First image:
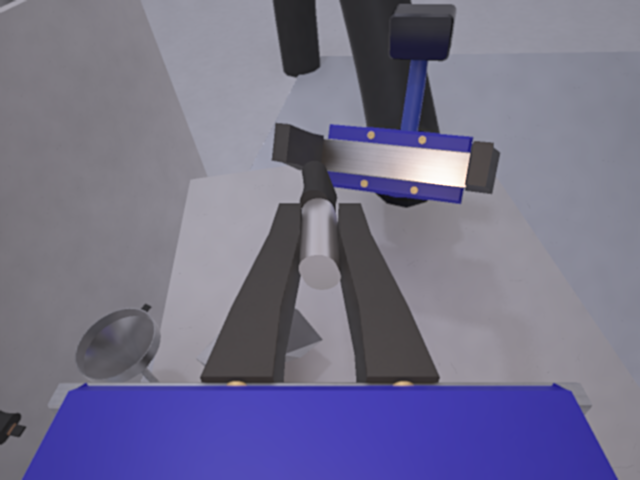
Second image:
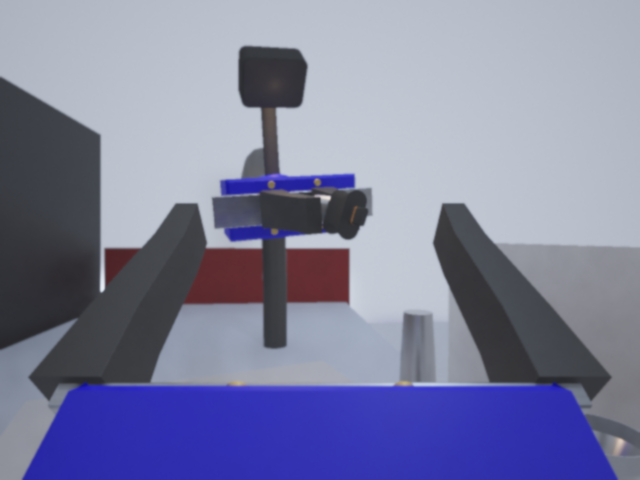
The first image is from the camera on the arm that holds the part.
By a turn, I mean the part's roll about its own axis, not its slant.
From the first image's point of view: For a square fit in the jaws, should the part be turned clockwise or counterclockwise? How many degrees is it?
20° clockwise
